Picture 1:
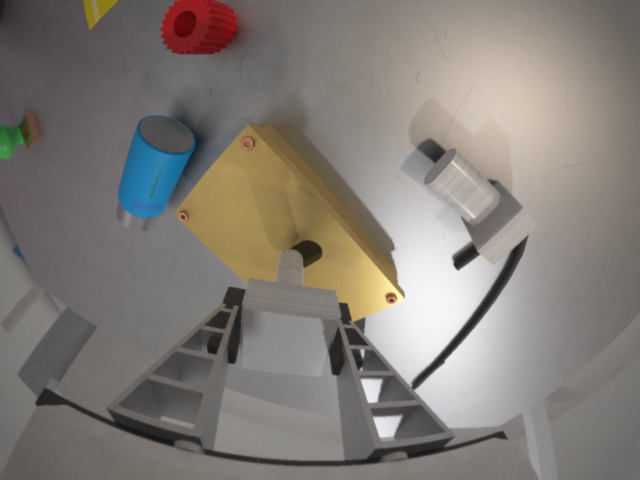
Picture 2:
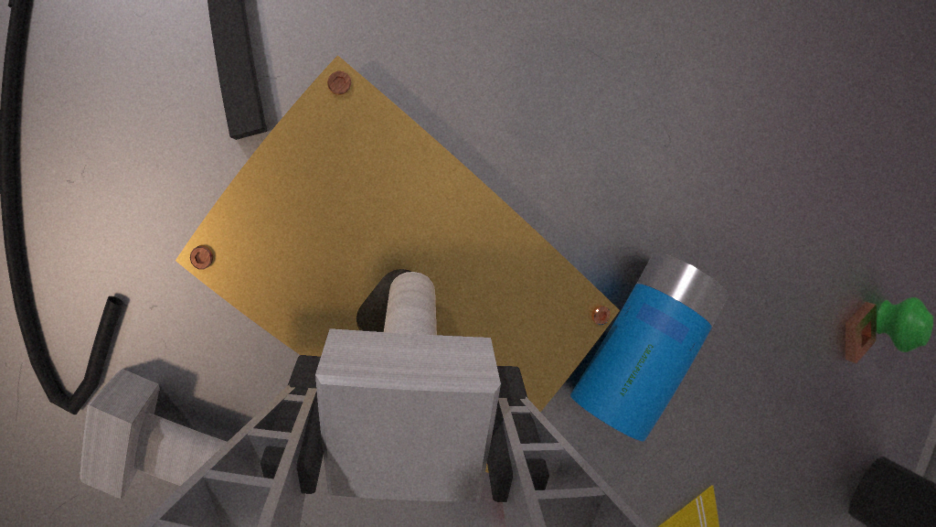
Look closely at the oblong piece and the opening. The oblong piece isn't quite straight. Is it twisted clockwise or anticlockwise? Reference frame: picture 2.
anticlockwise
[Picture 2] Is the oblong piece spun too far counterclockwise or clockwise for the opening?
Counterclockwise
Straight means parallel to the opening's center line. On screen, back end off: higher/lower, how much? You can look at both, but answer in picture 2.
Lower, 13°
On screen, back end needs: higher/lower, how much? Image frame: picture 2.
Higher, 13°
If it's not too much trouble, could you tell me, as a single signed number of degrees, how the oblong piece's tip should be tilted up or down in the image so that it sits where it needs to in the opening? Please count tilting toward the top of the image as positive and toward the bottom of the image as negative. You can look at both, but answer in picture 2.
-13°
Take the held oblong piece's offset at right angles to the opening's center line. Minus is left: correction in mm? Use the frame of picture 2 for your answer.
-4.0 mm
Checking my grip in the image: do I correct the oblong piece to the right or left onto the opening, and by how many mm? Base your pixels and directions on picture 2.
Left, 4.0 mm
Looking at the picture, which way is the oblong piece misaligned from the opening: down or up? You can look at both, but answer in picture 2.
Up
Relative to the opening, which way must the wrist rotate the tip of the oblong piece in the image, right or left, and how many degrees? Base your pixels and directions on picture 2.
Left, 12 degrees
